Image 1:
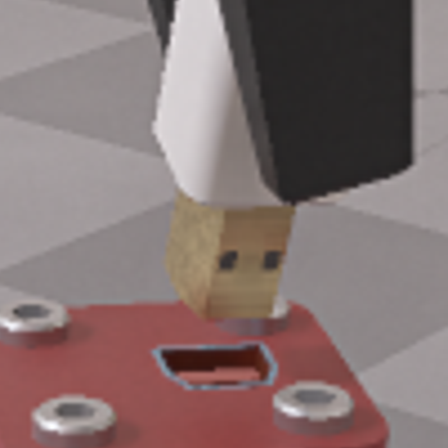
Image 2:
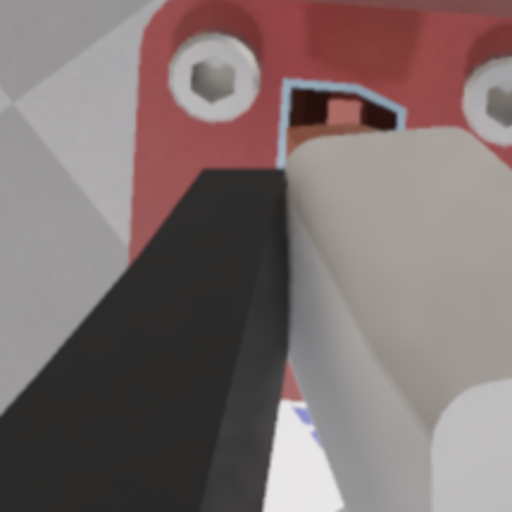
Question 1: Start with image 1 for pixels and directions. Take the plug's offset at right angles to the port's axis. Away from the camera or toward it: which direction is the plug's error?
Toward the camera.
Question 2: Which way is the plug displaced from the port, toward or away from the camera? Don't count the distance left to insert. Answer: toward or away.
toward
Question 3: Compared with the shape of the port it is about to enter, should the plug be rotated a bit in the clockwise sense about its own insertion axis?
Yes
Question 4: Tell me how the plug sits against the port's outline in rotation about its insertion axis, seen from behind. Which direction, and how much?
Counterclockwise, 5 degrees
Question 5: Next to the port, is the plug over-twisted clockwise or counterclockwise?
counterclockwise
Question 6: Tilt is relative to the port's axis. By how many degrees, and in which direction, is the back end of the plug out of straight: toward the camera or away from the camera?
14°, toward the camera
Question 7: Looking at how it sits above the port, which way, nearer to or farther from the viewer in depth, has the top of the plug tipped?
Toward the viewer
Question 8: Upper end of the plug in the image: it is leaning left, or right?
right
